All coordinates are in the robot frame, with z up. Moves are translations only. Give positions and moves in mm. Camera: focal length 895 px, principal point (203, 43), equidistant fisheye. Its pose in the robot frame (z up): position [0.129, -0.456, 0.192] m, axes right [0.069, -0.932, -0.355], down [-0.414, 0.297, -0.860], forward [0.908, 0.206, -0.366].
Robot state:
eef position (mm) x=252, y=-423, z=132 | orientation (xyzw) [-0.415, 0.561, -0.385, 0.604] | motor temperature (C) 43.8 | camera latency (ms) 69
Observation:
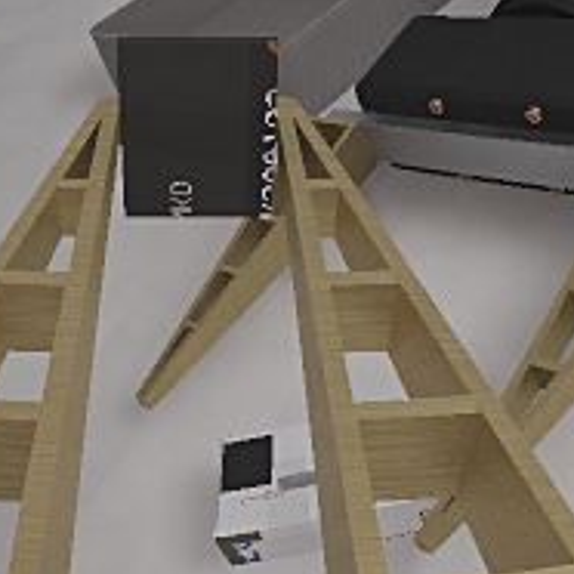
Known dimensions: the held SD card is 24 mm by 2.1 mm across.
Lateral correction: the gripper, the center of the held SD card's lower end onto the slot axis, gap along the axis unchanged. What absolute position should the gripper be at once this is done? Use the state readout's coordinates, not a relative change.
x=258, y=-423, z=132
